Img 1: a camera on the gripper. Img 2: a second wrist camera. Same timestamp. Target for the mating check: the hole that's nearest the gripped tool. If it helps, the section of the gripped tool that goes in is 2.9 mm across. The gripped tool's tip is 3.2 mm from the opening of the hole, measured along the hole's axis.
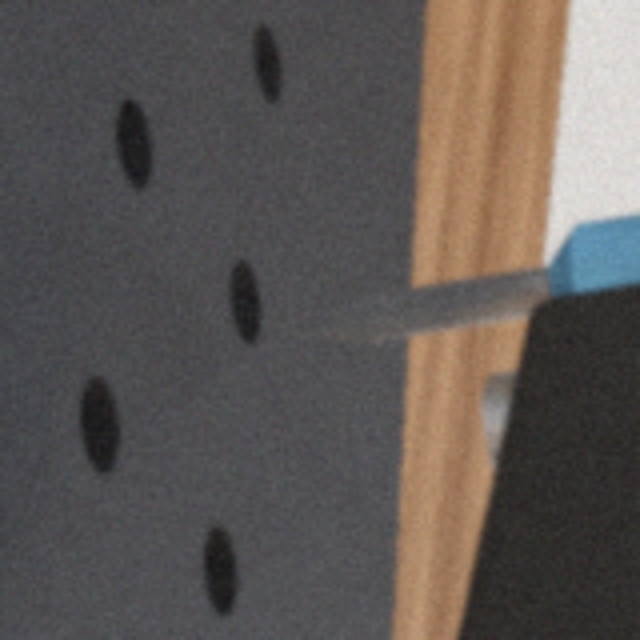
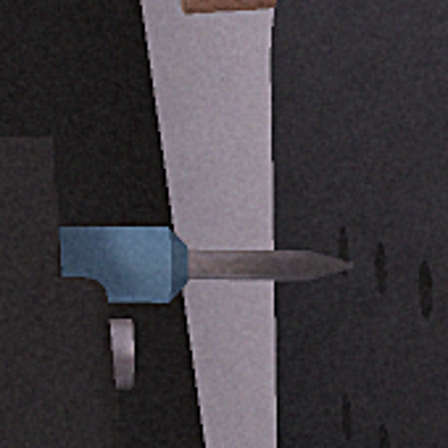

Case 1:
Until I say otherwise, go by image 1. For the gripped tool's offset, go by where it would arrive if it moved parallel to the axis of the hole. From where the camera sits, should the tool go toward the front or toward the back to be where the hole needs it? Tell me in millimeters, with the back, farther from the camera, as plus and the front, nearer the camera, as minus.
+0.7 mm
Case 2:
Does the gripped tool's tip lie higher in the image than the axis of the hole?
No
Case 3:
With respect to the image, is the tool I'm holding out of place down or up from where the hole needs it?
down
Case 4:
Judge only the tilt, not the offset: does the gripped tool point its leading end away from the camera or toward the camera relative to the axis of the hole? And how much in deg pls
Toward, 2 degrees
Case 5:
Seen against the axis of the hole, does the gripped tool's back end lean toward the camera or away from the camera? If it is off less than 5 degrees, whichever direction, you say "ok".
ok
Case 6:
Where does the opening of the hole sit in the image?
[245, 302]
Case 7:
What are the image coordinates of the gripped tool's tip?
[297, 330]
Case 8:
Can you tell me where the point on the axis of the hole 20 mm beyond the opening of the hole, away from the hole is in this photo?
[566, 253]
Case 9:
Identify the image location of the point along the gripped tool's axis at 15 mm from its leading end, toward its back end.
[540, 290]
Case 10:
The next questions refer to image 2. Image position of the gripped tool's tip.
[352, 265]
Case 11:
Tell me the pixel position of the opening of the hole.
[380, 268]
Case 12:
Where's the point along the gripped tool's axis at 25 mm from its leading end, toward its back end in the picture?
[93, 264]
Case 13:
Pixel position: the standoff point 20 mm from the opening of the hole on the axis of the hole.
[176, 271]
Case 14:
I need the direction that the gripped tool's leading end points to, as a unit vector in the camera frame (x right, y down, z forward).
[1.00, 0.01, 0.00]
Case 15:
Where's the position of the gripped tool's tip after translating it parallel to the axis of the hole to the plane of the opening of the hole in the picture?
[385, 265]
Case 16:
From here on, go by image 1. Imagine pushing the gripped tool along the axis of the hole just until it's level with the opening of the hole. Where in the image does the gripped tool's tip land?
[246, 338]
